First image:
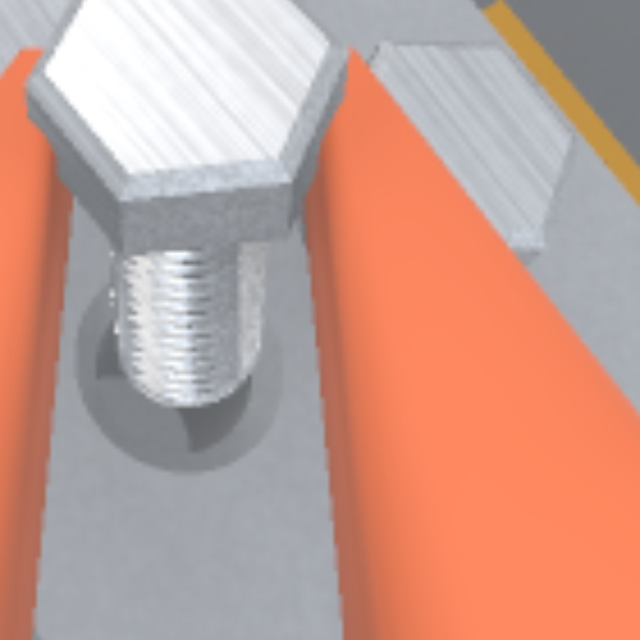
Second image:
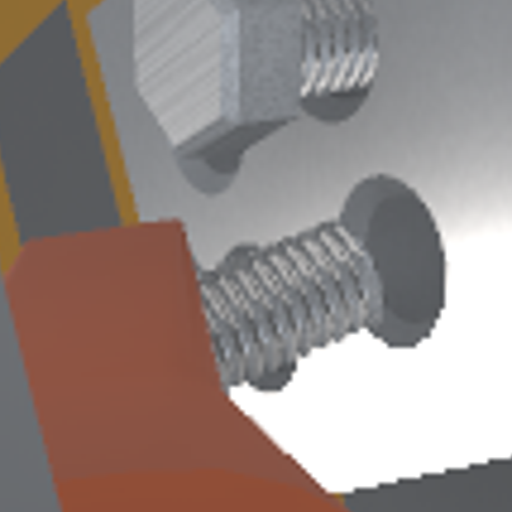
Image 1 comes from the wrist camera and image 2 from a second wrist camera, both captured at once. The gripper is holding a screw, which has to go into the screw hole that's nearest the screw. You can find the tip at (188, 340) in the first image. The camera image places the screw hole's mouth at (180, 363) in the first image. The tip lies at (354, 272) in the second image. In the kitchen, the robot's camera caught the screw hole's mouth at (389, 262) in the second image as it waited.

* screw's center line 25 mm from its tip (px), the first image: (188, 84)
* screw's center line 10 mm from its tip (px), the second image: (223, 327)
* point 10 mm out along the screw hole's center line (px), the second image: (268, 289)
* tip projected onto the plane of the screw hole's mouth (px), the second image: (386, 265)
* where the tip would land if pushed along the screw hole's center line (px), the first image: (175, 358)

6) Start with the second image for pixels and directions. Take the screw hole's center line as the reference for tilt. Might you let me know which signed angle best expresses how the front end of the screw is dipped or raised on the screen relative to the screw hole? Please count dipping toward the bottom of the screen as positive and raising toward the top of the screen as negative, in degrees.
-9.7°

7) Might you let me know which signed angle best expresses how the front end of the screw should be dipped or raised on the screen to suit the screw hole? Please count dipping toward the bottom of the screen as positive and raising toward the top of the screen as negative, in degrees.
+9.7°

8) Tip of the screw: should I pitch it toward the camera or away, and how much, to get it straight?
Away, 11.9°

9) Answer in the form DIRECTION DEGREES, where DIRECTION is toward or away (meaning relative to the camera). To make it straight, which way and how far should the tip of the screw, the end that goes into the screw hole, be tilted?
away 11.9

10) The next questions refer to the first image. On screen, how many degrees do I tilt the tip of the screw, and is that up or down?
5.3°, up

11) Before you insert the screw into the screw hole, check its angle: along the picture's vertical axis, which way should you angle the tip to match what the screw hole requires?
Up
